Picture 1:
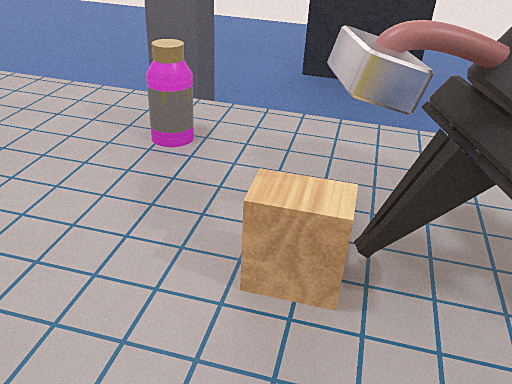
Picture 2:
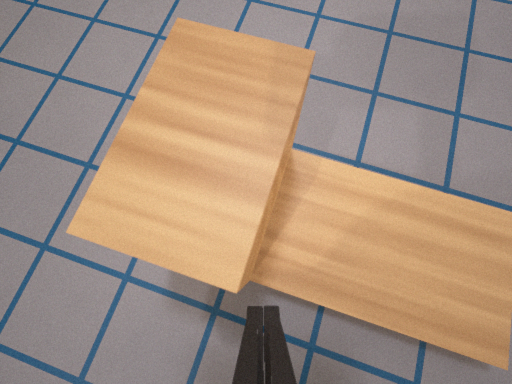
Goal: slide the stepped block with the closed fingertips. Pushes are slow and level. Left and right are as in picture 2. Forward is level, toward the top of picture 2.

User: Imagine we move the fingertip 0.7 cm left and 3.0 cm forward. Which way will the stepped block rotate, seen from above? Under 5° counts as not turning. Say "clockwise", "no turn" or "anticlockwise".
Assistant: clockwise
